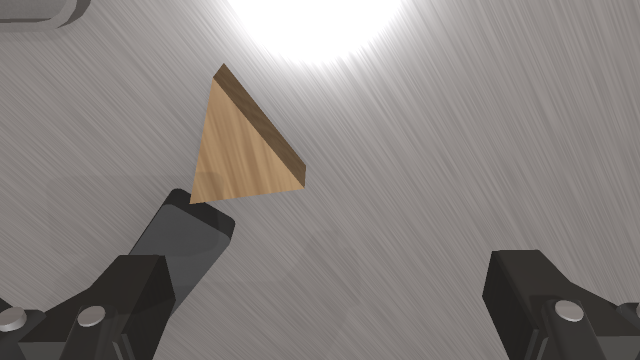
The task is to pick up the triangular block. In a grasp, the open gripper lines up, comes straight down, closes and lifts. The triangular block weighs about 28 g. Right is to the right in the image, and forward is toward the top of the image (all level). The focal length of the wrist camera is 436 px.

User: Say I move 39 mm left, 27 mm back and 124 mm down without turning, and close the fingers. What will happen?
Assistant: It's held firmly, and lifts cleanly.

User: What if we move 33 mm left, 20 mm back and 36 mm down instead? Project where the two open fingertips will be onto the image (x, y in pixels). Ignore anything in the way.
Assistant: (115, 248) and (339, 245)

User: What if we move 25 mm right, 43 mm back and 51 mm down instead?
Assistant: (295, 271) and (488, 269)

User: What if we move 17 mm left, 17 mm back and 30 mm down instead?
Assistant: (156, 253) and (391, 250)

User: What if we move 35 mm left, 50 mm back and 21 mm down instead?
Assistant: (110, 347) and (332, 345)
